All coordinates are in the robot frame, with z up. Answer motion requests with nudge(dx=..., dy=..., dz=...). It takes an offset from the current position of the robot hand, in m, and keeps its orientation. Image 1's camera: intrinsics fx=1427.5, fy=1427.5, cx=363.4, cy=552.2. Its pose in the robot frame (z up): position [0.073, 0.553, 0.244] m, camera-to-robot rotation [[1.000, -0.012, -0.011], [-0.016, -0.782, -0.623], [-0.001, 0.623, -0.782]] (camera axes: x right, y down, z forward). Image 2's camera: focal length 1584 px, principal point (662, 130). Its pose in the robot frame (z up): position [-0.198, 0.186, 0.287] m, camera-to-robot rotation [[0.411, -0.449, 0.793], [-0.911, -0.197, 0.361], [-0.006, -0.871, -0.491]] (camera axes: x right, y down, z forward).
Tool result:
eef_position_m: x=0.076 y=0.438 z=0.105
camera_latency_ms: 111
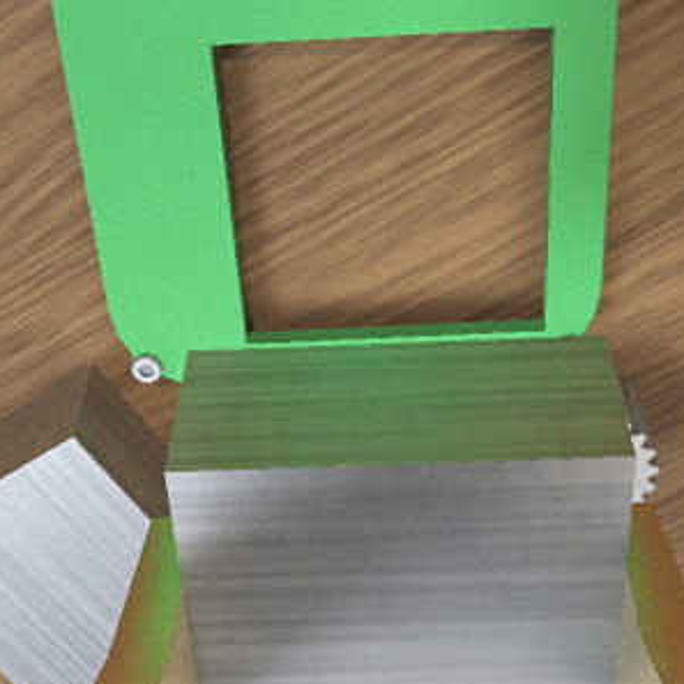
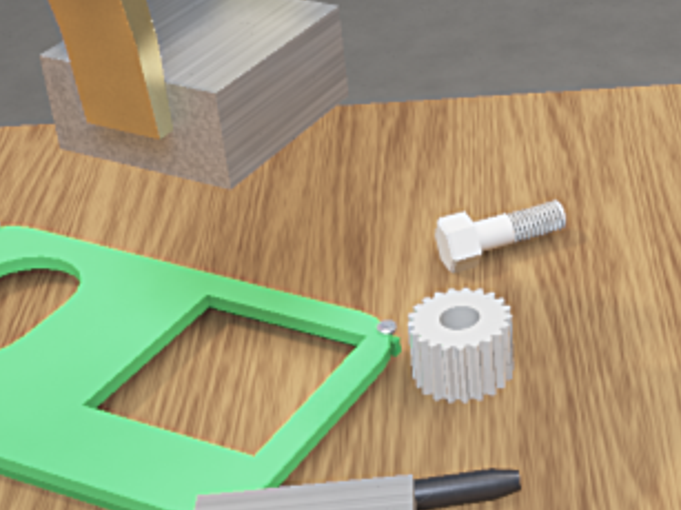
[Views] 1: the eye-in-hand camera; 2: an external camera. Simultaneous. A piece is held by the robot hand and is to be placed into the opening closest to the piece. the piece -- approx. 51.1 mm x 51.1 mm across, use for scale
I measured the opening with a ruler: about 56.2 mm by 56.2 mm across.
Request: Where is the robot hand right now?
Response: x=0.076 y=0.438 z=0.105
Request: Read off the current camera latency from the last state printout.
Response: 111 ms
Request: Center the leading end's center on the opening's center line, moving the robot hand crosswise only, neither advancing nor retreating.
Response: nudge(dx=-0.001, dy=0.007, dz=0.000)
